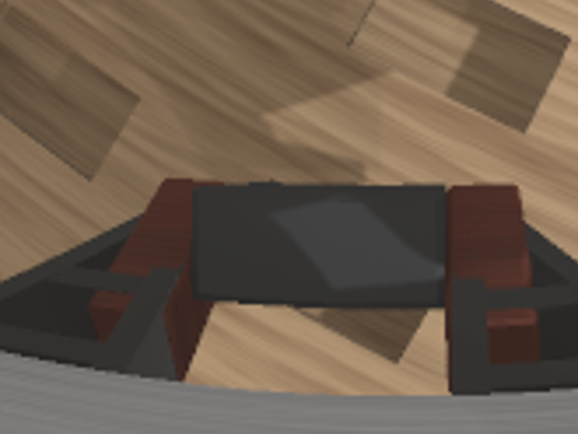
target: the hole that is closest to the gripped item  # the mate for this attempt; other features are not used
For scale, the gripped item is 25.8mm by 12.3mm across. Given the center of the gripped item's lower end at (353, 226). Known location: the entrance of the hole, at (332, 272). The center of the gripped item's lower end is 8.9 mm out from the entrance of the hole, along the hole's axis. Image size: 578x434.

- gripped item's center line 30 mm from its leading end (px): (322, 246)
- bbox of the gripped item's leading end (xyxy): [267, 187, 442, 262]
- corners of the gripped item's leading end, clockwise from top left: (267, 187), (440, 189), (442, 262), (267, 260)
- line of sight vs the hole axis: 11.1 deg
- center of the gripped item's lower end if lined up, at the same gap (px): (323, 280)
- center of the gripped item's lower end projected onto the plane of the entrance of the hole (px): (360, 222)
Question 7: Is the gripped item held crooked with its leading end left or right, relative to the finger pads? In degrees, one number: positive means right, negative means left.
-0.4
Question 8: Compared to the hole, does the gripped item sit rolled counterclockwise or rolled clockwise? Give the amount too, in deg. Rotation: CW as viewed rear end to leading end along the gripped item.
counterclockwise, 28.9 deg
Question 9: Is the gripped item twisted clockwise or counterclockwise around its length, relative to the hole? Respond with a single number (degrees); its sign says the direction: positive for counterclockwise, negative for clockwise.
28.9
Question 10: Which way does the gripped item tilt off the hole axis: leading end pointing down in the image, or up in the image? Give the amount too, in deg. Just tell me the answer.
down, 0.2 deg
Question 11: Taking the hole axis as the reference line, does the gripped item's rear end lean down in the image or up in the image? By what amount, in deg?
up, 0.2 deg
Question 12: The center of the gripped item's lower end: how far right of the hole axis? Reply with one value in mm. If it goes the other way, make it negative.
4.1
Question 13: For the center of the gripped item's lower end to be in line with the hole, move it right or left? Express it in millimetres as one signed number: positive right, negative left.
-4.1
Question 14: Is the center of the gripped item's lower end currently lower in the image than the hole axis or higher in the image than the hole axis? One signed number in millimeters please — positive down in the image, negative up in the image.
-8.1
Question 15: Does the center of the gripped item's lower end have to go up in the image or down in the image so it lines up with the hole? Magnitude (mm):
down, 8.1 mm
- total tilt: 0.4 deg
